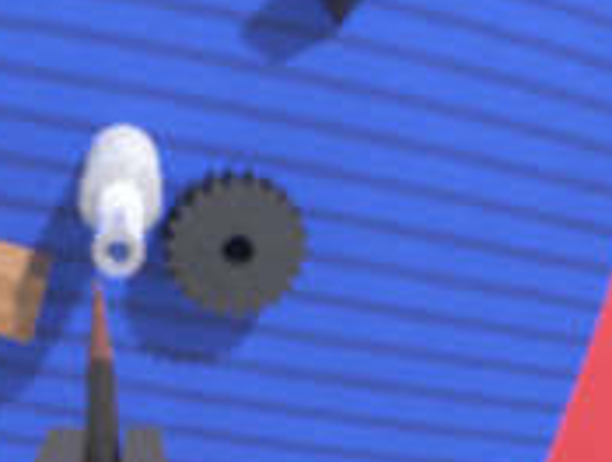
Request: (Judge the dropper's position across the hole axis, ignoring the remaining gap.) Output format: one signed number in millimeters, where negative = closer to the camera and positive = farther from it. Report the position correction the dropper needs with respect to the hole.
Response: -3.7
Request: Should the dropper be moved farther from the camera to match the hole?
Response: No
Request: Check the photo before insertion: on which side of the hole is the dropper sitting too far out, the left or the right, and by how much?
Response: The left, 4.9 mm
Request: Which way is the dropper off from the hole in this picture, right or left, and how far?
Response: Left, 4.9 mm
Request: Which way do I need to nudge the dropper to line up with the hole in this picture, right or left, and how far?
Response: Right, 4.9 mm
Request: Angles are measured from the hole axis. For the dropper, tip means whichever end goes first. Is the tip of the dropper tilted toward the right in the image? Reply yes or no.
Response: no
